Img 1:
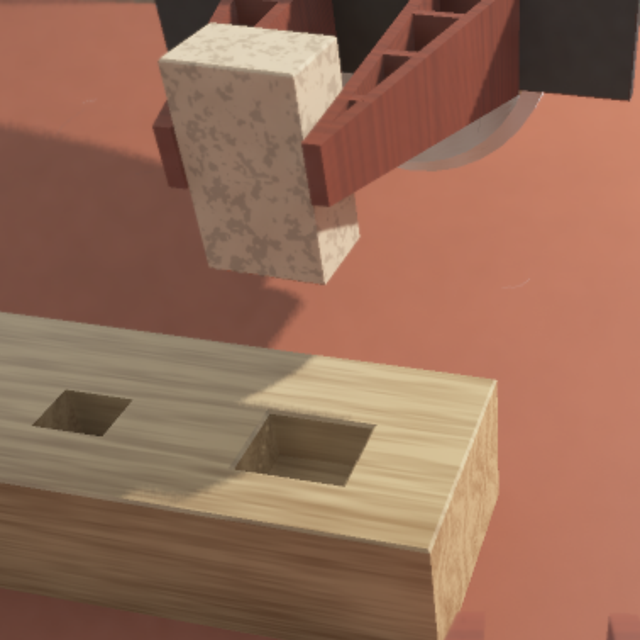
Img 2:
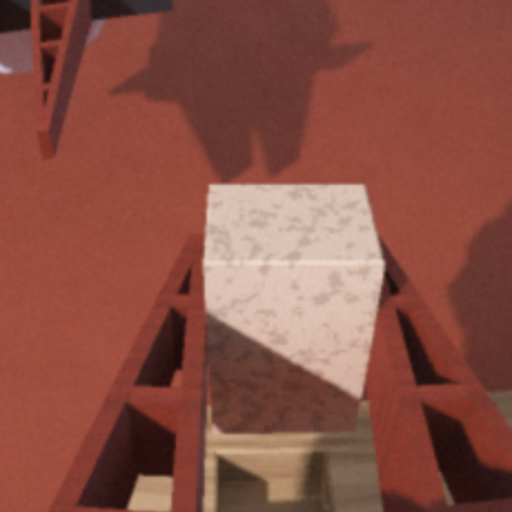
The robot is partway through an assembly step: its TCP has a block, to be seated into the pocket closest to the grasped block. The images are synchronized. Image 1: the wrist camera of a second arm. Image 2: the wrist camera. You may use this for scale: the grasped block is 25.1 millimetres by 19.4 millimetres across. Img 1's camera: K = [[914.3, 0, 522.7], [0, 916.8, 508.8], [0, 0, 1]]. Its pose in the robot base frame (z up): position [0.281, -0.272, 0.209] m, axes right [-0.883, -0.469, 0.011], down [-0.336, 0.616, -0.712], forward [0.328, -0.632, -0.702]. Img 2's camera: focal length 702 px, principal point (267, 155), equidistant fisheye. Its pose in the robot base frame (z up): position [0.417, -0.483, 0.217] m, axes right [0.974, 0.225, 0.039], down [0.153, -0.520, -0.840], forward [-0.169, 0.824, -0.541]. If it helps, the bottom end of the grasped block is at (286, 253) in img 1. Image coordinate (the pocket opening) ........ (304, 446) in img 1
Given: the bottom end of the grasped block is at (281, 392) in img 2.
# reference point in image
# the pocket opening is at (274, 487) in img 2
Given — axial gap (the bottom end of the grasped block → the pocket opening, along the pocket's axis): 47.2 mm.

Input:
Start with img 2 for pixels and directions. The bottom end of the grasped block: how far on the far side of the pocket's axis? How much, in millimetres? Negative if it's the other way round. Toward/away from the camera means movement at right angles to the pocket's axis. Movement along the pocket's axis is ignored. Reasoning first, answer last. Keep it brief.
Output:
Img 2: tip at (281, 392), pocket at (274, 487)
Img 1: tip at (286, 253), pocket at (304, 446)
Let g be the gap along the axis, d the offset away from img 2's camera, and s the offset to the right in img 2
s ≈ -0.3 mm
In img 2 it looks 17.9 mm out along the axis: 0.5 g + 0.86 d = 17.9
In img 1 it looks 39.8 mm out along the axis: 0.77 g - 0.51 d + 0.38 s = 39.8
Solving: g = 47.4 mm, d = -6.7 mm
So: -6.7

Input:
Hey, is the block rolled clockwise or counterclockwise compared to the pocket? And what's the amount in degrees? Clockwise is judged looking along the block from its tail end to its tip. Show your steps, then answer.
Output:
Across its tip, its midline runs from (216, 392) to (346, 391)
Matched to the pocket, that would run from (216, 394) to (346, 390)
So it's rolled about 1° clockwise
So: clockwise, 1 degree

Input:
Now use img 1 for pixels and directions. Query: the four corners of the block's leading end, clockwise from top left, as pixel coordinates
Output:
(252, 224), (357, 239), (324, 285), (212, 268)

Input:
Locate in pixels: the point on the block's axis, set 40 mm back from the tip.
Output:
(249, 50)

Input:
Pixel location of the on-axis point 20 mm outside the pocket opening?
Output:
(290, 378)

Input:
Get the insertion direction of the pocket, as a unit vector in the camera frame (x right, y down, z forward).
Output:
[-0.01, 0.71, 0.70]

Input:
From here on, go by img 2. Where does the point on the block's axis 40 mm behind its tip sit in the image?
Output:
(291, 222)

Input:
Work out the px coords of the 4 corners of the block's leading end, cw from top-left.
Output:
(217, 356), (341, 355), (351, 430), (215, 433)

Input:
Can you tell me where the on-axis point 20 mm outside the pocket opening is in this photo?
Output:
(278, 443)

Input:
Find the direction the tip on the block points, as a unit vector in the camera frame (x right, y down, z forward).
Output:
[-0.02, 0.85, 0.53]

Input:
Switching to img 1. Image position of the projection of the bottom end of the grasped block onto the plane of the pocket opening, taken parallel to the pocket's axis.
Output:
(319, 429)

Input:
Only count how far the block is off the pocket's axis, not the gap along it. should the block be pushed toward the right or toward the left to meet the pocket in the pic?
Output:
toward the left

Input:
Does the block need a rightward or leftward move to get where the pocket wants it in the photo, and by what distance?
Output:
Leftward, 4.3 mm
